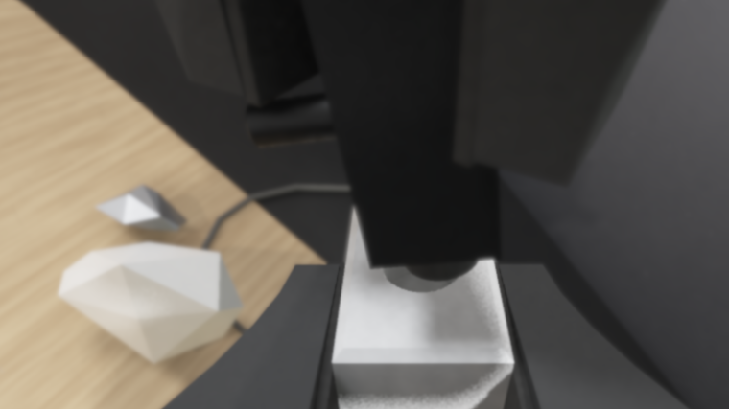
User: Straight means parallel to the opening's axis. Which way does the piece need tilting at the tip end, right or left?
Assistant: Left
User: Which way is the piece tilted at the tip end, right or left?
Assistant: Right
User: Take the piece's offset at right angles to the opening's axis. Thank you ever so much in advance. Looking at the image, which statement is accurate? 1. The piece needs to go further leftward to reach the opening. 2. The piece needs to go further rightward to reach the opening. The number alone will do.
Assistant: 1
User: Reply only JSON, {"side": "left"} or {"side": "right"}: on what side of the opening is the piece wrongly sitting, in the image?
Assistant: {"side": "right"}
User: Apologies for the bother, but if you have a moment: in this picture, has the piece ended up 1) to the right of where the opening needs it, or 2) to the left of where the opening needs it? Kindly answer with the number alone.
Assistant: 1
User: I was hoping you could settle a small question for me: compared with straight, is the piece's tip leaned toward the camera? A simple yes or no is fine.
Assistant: Yes
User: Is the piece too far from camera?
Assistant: No
